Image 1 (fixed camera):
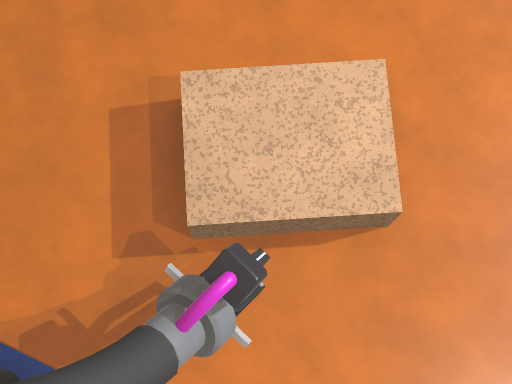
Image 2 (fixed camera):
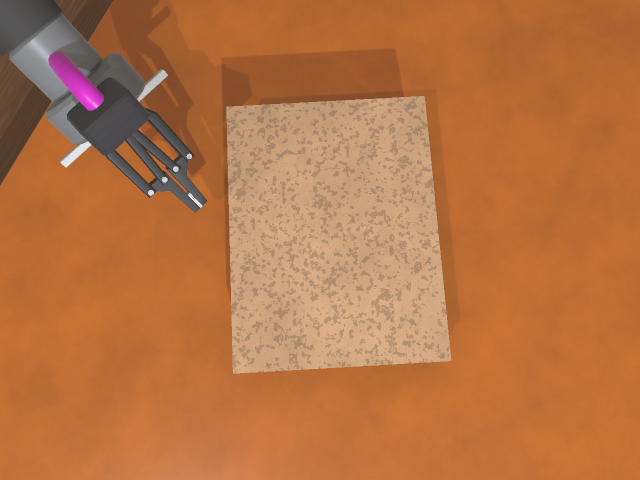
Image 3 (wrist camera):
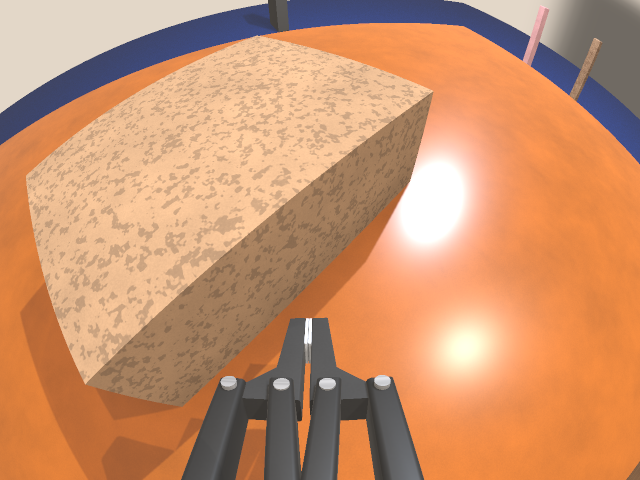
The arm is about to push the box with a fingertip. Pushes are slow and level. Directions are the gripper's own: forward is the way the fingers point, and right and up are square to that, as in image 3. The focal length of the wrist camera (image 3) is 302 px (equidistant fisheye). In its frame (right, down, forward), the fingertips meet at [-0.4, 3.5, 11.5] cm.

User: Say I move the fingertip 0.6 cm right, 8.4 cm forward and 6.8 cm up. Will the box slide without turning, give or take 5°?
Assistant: No.

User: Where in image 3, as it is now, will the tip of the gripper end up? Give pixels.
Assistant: [320, 147]

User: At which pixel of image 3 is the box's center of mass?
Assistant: [215, 169]

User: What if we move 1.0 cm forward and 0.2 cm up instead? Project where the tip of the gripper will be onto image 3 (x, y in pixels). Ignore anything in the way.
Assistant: [310, 310]

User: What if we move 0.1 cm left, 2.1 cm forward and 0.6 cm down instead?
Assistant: [308, 312]

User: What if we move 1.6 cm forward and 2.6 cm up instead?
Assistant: [309, 251]

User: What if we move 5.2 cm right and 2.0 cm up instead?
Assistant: [443, 278]
